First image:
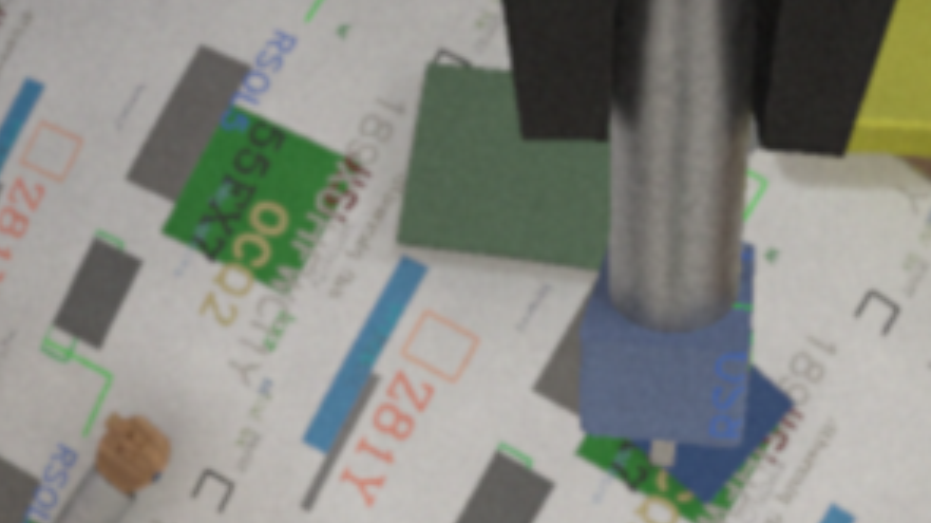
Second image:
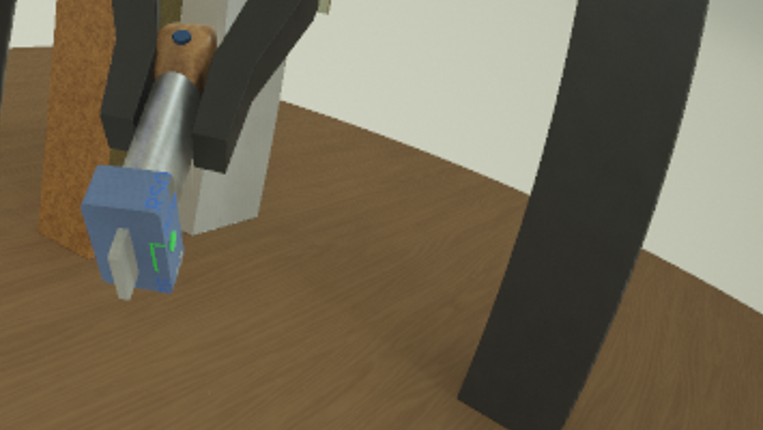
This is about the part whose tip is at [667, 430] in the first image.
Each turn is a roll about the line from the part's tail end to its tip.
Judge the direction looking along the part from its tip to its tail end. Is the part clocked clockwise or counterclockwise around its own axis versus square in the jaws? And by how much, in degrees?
Counterclockwise, 7.7°
